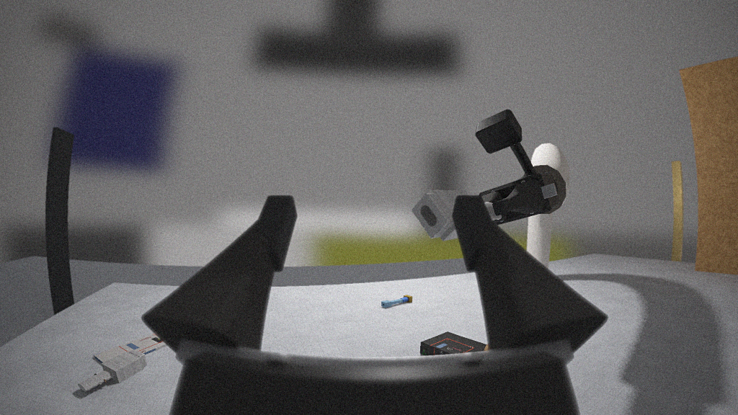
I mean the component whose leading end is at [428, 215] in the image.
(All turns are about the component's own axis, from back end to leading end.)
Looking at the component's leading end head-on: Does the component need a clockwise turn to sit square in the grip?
Yes
